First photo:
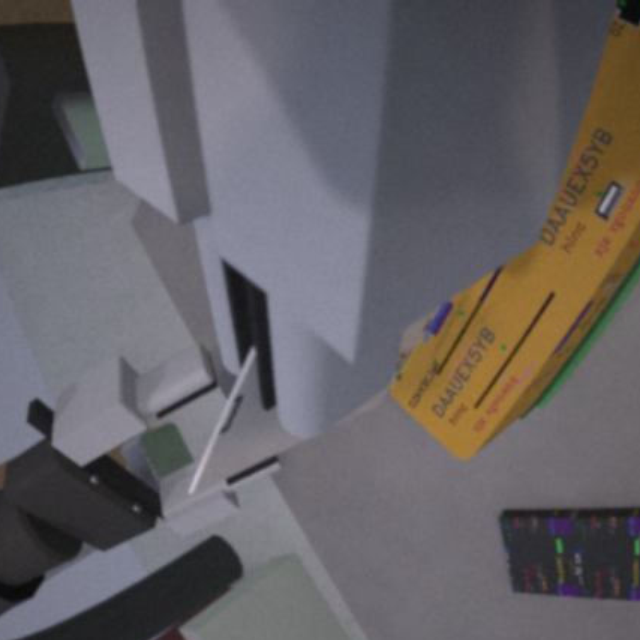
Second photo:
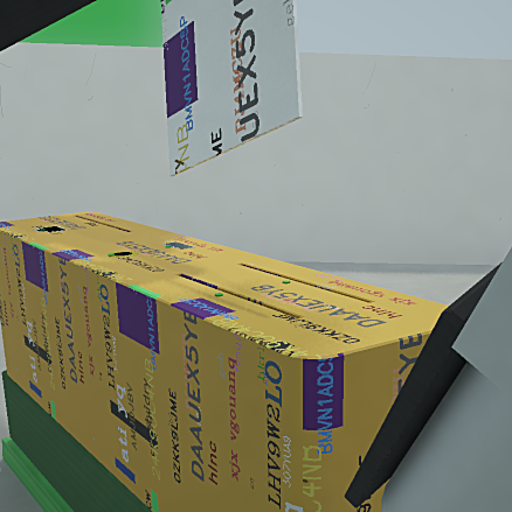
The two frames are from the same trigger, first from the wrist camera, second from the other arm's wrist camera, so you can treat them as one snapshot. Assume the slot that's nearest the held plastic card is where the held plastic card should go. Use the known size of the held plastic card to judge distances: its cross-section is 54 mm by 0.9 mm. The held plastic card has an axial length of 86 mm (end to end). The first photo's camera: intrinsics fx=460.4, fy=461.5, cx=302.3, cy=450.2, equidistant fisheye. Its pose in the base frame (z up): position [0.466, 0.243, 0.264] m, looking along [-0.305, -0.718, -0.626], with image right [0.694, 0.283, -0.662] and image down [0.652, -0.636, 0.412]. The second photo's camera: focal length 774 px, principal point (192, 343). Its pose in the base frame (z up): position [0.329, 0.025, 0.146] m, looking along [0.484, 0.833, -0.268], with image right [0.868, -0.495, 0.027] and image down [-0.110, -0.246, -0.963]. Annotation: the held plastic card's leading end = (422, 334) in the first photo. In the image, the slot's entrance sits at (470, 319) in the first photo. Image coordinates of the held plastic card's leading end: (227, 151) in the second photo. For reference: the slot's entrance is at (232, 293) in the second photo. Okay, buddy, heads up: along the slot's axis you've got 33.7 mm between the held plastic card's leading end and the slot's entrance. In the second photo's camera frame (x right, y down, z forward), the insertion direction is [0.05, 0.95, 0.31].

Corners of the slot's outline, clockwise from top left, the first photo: (503, 258), (506, 260), (439, 374), (436, 371)
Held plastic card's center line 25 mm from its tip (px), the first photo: (395, 338)
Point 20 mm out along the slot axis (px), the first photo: (443, 327)
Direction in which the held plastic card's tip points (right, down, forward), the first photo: [0.51, -0.26, 0.82]
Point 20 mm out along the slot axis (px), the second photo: (229, 210)
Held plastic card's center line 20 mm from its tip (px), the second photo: (223, 64)
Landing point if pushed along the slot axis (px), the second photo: (232, 292)
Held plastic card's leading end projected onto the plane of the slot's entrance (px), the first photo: (470, 319)

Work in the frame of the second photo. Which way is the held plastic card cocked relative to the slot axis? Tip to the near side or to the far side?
Near side

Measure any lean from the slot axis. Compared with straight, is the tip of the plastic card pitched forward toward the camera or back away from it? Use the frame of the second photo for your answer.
The tip is pitched forward toward the camera.

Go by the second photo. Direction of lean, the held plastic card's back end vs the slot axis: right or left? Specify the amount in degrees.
Left, 1.3 degrees

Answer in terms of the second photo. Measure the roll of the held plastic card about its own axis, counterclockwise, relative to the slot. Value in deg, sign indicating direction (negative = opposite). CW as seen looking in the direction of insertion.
1.5

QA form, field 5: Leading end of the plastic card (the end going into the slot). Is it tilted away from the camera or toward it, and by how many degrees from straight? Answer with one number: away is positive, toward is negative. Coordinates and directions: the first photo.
18.2°

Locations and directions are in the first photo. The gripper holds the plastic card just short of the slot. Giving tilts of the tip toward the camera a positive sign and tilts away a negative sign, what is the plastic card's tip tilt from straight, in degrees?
-18.2°

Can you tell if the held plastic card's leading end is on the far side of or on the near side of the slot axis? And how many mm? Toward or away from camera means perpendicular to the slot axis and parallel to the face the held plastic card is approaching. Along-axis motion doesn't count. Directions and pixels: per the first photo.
Near side, 0.2 mm

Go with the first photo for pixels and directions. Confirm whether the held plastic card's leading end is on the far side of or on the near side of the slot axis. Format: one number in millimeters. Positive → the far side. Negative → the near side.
-0.2
